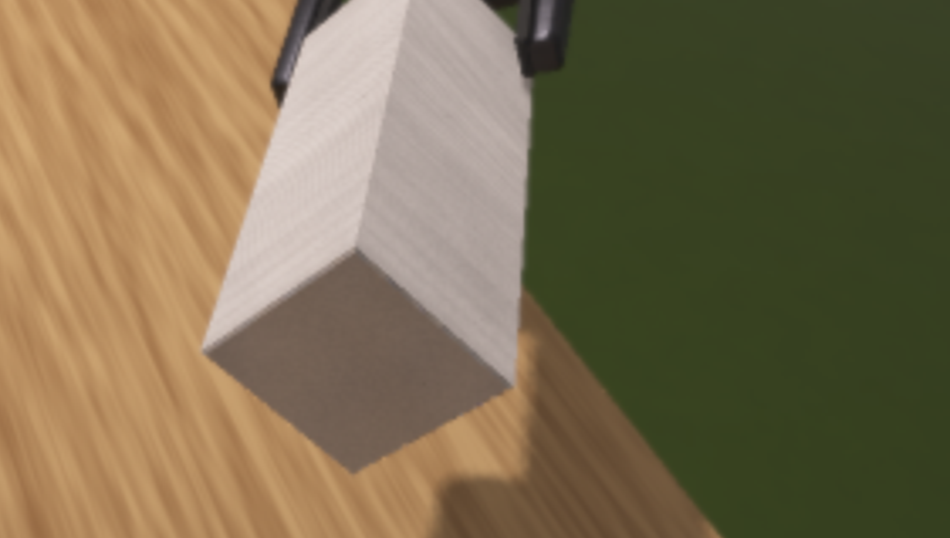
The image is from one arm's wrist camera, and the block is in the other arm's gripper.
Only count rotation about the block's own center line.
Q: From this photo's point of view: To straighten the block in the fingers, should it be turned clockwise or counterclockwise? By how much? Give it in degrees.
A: Clockwise, 29.3°
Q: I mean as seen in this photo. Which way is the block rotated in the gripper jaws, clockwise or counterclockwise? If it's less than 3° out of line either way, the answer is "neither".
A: Counterclockwise
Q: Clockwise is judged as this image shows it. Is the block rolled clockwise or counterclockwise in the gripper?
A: Counterclockwise
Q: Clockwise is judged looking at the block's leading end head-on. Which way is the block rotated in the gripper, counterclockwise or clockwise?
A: Counterclockwise
